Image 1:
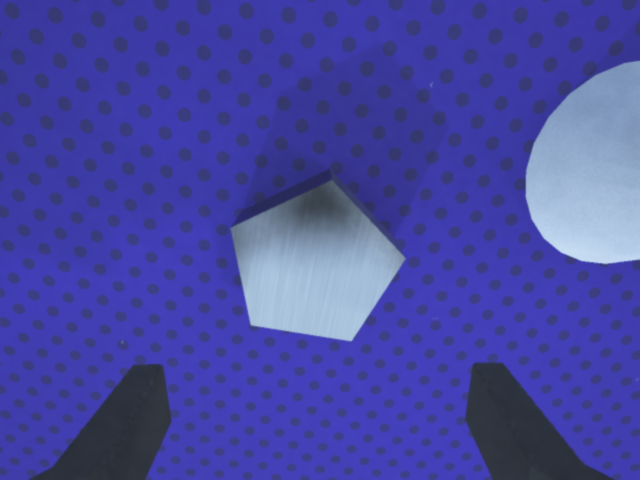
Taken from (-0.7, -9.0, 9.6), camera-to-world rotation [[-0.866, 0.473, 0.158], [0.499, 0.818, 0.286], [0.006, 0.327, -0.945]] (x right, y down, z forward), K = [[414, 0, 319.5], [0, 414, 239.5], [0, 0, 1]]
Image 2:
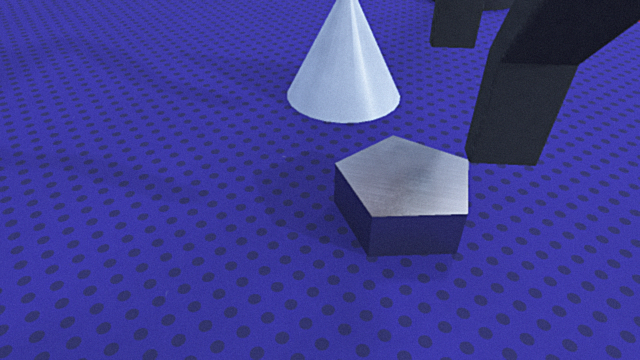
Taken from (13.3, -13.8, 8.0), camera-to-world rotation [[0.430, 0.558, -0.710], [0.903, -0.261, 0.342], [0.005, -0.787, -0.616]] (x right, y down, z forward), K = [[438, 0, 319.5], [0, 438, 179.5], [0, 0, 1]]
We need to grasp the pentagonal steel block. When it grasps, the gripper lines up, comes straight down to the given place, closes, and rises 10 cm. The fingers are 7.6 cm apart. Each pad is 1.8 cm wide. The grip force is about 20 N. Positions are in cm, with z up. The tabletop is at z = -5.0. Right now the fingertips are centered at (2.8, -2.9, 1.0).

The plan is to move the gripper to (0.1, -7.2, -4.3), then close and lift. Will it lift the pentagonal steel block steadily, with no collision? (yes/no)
no

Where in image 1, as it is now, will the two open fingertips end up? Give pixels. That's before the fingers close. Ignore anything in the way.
(208, 159) and (436, 159)

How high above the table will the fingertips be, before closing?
0.7 cm
